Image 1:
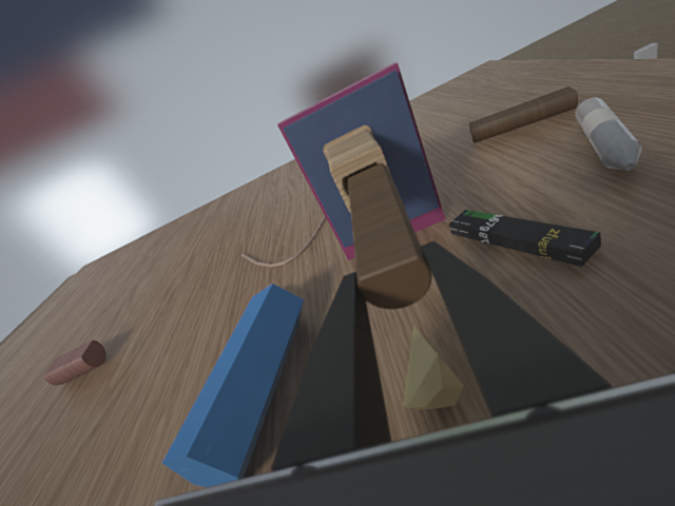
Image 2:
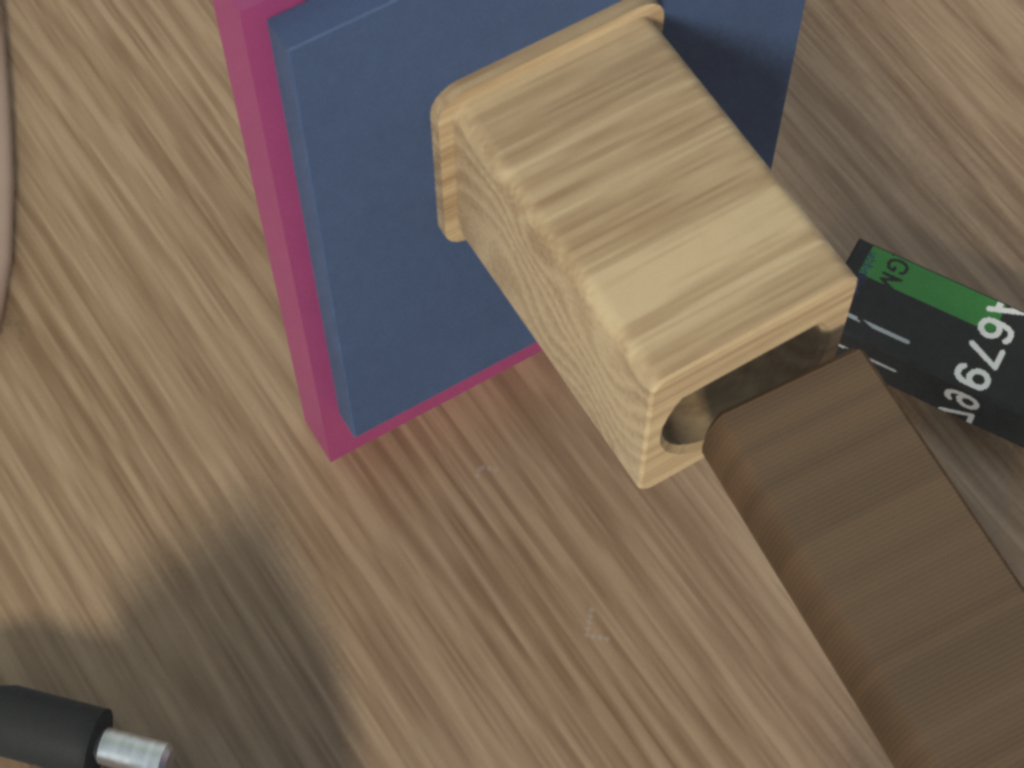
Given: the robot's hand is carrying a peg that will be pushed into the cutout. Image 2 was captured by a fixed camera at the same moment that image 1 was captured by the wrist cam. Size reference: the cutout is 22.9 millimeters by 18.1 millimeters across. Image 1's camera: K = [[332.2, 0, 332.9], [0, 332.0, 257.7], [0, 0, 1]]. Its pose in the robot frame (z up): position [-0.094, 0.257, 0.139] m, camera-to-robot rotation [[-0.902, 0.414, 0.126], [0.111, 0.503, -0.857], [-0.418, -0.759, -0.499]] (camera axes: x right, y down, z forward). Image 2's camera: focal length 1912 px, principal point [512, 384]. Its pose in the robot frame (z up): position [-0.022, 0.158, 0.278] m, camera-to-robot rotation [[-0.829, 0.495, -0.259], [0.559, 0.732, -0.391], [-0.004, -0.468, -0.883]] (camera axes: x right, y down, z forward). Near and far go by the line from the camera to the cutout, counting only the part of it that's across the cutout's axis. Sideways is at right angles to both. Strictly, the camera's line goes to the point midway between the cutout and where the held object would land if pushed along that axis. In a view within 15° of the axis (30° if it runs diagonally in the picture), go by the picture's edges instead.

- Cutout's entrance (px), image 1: [364, 181]
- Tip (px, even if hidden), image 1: [369, 180]
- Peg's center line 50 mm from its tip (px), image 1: [380, 225]
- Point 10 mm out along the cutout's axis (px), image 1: [367, 187]
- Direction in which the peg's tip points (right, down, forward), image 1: [0.00, -0.55, 0.83]
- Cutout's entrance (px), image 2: [745, 389]
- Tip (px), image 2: [782, 401]
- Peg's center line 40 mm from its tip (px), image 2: [966, 688]
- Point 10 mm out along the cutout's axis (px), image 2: [793, 453]
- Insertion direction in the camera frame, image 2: [-0.51, -0.76, 0.40]
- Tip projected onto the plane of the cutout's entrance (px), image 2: [763, 377]
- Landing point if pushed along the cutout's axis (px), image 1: [368, 178]
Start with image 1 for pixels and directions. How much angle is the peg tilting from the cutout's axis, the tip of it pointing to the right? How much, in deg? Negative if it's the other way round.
4
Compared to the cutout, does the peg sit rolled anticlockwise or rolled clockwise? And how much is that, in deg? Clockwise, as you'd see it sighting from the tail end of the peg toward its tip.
Anticlockwise, 1 degree
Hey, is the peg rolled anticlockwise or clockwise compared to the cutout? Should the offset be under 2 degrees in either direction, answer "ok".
ok
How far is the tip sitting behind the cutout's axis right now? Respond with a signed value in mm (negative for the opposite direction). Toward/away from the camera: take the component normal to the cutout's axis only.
-1
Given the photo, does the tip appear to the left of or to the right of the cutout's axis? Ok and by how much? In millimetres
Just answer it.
Right, 3 mm
